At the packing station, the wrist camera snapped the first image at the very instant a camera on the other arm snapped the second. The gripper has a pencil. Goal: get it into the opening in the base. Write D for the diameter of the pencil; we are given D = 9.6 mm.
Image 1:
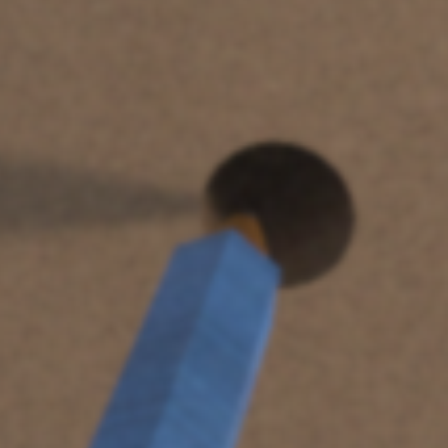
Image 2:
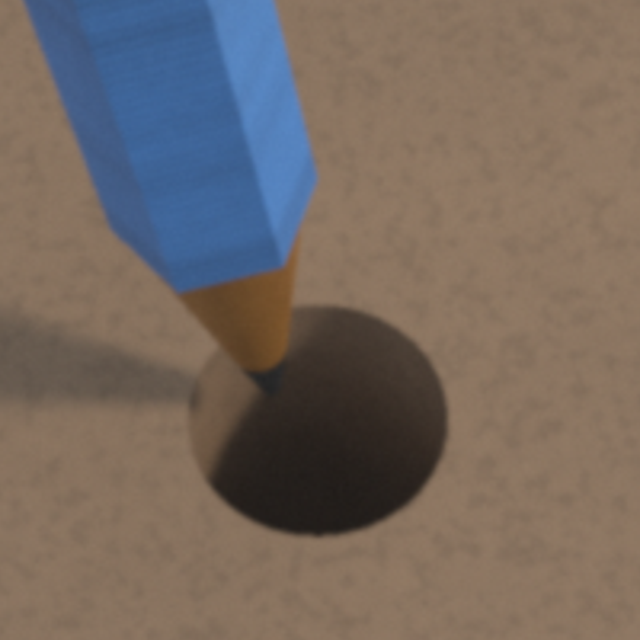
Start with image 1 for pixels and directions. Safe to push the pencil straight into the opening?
No. Swing the pencil's back end 7° to the right, pivoting on its leading end. Shift the pencil 0.0024 m to the right. Then slide it straight in.
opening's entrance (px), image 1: [277, 215]
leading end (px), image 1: [248, 214]
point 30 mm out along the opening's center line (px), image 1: [281, 350]
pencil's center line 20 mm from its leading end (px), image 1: [218, 298]
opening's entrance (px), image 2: [317, 417]
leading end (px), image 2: [271, 387]
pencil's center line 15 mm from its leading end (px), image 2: [221, 229]
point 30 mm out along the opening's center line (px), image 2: [302, 81]
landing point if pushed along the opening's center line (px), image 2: [272, 402]
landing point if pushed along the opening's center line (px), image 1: [248, 208]
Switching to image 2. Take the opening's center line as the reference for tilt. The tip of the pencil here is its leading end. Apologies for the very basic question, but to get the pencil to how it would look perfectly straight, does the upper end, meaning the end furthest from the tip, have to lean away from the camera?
No
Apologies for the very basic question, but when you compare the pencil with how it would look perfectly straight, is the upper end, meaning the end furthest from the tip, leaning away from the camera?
Yes
